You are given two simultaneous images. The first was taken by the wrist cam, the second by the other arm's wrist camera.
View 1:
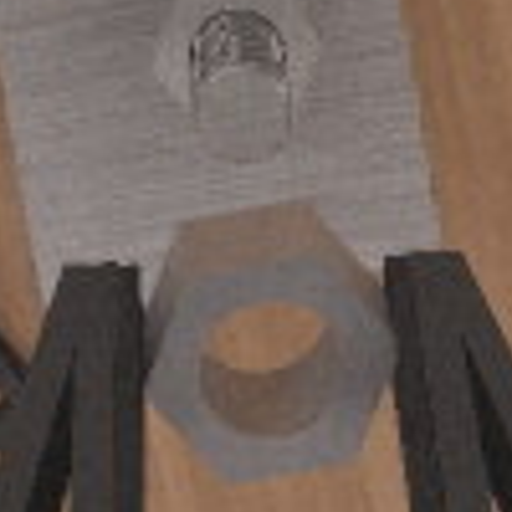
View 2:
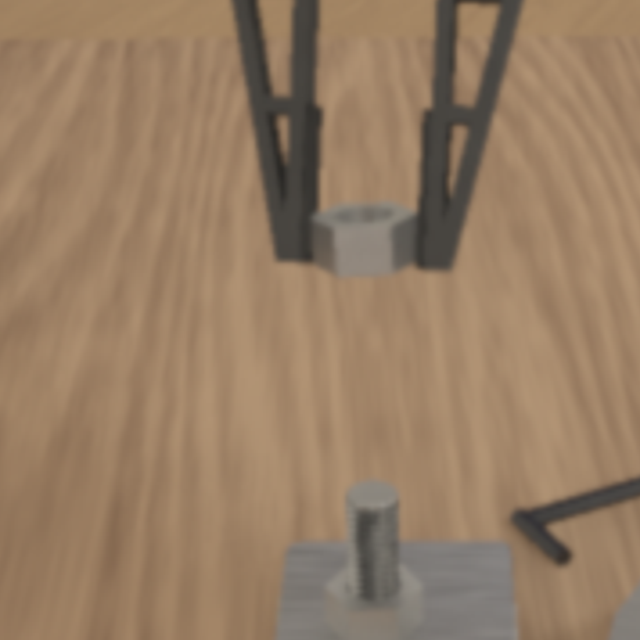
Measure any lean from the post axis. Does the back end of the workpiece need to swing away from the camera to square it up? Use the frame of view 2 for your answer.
No
